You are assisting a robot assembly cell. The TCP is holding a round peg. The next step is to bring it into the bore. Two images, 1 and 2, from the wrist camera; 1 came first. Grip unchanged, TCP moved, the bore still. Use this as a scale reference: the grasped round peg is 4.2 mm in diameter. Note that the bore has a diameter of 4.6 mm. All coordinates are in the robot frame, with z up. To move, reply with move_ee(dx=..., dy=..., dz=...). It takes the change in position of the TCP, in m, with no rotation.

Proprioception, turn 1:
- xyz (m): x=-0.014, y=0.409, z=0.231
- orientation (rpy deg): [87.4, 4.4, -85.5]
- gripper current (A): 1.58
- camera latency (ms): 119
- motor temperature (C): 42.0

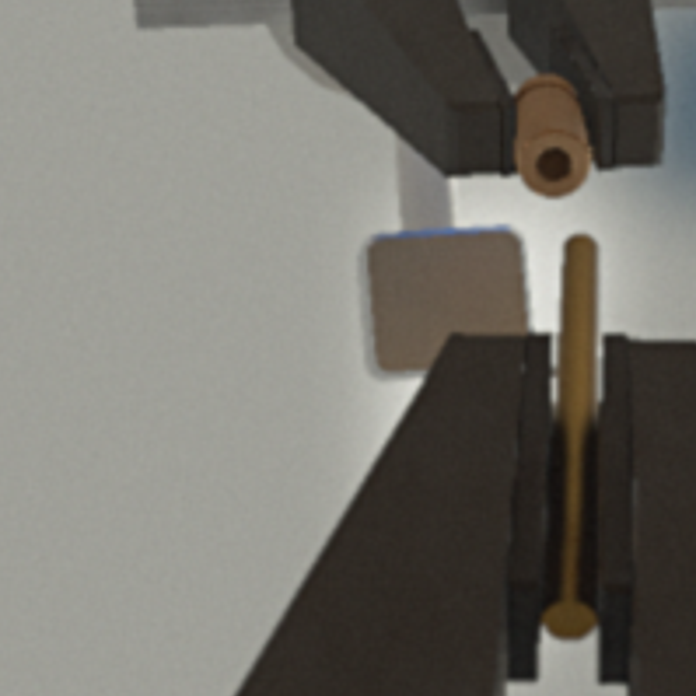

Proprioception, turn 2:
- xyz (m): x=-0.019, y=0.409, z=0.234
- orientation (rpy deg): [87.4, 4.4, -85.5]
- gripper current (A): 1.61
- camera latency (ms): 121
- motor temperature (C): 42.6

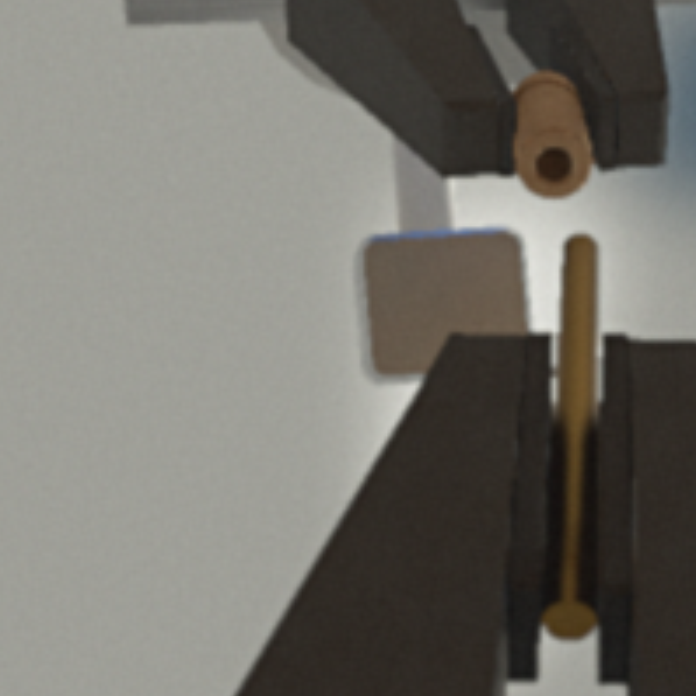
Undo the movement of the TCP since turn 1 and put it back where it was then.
move_ee(dx=0.005, dy=0.000, dz=-0.003)
